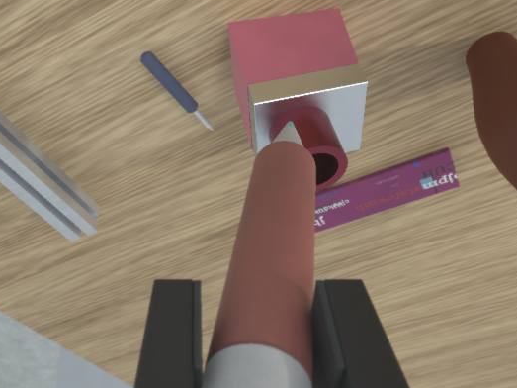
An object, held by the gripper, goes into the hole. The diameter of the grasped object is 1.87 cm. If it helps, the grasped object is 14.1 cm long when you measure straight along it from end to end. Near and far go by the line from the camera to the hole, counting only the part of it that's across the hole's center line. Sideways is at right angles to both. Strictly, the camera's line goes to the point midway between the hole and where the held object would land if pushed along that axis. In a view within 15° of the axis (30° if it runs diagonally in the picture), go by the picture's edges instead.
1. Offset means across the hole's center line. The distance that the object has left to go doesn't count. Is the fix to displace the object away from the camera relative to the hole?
Yes
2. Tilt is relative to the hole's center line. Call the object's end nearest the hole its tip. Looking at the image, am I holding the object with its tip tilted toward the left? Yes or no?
No
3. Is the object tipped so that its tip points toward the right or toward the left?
Its tip points toward the right.
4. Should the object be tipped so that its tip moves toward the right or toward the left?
Its tip should move toward the left.
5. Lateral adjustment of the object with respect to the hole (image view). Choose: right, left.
Right
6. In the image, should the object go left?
No
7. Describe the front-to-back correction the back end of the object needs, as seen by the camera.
Leaning away from the camera
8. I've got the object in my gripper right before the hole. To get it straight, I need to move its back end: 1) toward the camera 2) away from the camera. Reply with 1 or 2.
2
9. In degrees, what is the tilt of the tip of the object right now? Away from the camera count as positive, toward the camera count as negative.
+27°
